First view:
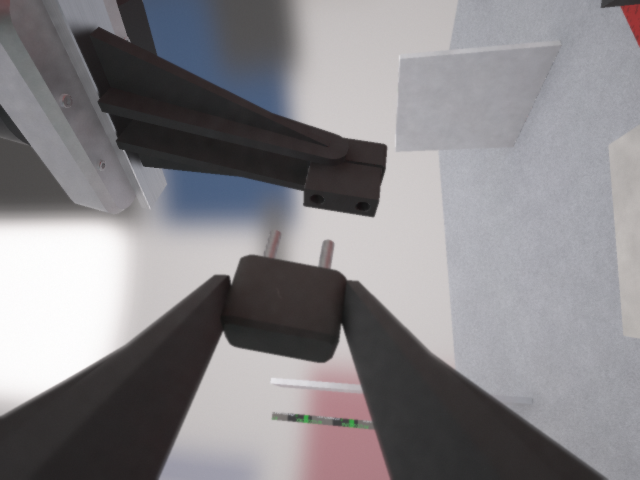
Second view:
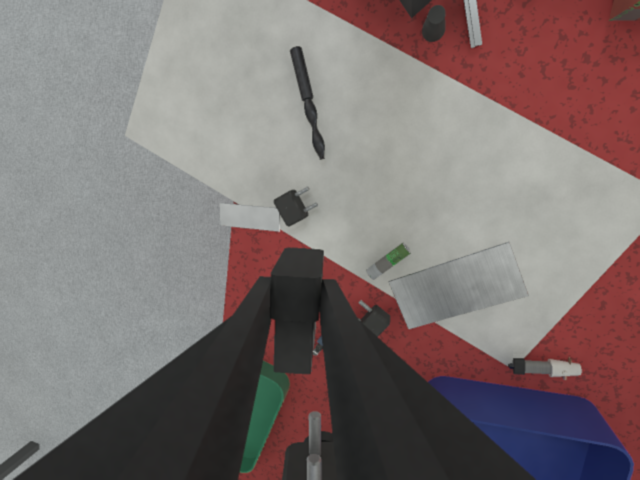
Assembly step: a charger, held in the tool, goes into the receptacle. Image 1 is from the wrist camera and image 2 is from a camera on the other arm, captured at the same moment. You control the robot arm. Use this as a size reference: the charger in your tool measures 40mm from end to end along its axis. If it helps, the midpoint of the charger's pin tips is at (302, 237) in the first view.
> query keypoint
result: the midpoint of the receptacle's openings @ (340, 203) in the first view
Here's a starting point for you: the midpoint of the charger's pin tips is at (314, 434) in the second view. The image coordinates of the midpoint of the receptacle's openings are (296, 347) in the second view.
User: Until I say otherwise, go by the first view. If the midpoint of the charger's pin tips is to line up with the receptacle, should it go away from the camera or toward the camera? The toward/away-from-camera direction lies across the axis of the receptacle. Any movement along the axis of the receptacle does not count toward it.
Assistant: Away
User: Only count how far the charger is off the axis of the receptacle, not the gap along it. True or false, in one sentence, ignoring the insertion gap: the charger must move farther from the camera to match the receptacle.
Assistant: True, it must move farther from the camera.
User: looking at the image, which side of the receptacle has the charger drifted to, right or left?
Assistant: left
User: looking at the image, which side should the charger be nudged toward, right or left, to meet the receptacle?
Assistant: right
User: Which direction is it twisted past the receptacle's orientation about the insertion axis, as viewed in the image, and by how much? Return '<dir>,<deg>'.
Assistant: clockwise,2
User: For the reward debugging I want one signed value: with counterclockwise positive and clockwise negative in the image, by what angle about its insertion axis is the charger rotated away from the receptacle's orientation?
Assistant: -2°
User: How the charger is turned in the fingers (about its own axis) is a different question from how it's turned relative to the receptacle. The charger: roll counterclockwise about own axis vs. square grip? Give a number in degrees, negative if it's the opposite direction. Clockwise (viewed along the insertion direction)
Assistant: 0
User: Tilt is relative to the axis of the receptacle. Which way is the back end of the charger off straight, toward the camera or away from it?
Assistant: Toward the camera, by 3°.
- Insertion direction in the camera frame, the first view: [0.16, -0.83, 0.53]
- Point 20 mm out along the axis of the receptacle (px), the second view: (294, 398)
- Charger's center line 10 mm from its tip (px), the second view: (314, 460)
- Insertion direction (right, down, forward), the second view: [0.05, -0.97, -0.23]
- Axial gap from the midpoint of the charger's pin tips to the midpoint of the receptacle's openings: 24 mm
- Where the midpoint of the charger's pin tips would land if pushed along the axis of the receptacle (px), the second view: (318, 367)
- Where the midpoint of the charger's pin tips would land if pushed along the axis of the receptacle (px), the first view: (313, 186)
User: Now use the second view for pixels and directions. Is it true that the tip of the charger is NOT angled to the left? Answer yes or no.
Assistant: no
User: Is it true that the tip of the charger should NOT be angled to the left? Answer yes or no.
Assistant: yes
